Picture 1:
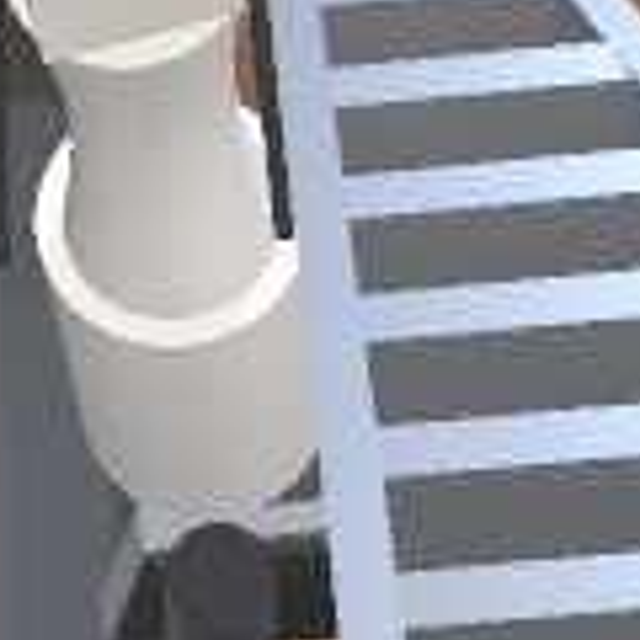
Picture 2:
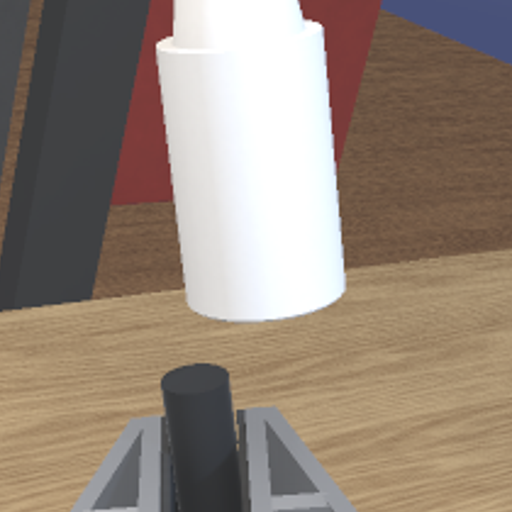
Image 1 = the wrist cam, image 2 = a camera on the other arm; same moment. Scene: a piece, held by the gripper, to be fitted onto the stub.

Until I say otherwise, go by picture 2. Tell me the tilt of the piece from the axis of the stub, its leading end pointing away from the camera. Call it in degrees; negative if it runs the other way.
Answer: -3
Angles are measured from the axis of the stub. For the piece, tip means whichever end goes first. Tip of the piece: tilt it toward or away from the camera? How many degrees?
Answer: Away, 3°
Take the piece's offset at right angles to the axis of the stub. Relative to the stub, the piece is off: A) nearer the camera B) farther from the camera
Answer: A
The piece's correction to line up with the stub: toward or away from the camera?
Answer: Away
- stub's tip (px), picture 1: (220, 577)
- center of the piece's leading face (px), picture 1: (204, 398)
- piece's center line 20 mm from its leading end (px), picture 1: (177, 248)
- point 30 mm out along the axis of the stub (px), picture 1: (213, 365)
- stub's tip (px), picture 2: (194, 378)
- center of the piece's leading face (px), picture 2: (266, 295)
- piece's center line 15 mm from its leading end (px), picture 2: (249, 137)
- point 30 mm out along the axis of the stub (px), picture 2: (153, 70)
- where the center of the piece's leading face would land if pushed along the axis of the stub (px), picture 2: (274, 372)
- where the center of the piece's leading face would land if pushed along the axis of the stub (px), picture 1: (206, 451)
